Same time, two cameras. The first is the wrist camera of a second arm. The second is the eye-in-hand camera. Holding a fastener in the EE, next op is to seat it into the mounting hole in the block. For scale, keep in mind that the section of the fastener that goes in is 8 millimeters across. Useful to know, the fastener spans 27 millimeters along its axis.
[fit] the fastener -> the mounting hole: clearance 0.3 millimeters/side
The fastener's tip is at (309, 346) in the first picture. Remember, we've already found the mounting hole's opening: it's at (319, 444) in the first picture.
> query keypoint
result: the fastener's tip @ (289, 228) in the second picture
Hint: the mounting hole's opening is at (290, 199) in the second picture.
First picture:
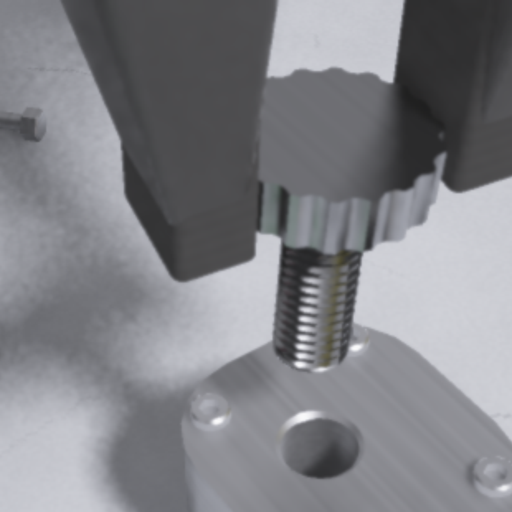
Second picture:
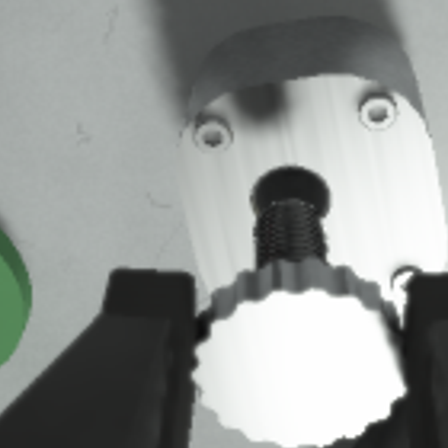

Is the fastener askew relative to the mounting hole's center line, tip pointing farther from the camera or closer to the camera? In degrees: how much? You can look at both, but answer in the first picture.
0°
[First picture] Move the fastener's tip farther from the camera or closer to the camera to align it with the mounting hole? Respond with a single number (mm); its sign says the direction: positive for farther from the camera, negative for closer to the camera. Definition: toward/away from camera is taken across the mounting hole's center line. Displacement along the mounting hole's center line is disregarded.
-2.6
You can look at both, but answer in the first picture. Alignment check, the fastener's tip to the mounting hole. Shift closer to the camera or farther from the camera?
Closer
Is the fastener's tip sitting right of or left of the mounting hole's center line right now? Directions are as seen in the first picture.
Left
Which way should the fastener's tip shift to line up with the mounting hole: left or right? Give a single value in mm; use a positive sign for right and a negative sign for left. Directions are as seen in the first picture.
1.4
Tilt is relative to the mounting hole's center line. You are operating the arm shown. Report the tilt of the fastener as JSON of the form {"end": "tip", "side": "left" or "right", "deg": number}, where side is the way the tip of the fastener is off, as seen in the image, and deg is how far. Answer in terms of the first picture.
{"end": "tip", "side": "left", "deg": 3}
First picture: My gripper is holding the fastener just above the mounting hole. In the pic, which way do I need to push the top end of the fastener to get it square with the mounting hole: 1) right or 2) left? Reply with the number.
2
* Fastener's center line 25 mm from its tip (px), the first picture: (333, 148)
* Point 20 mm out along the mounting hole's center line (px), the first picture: (325, 310)
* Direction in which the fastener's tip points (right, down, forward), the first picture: [-0.01, 0.66, 0.75]
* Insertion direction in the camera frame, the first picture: [0.05, 0.67, 0.74]
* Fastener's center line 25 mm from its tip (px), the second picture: (300, 361)
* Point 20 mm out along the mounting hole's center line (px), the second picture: (288, 285)
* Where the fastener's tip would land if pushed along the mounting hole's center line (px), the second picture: (290, 178)
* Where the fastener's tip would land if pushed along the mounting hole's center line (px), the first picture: (307, 425)
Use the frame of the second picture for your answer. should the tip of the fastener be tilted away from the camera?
yes
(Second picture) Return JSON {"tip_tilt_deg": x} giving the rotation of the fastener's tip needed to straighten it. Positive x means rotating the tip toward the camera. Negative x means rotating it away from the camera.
{"tip_tilt_deg": -2}
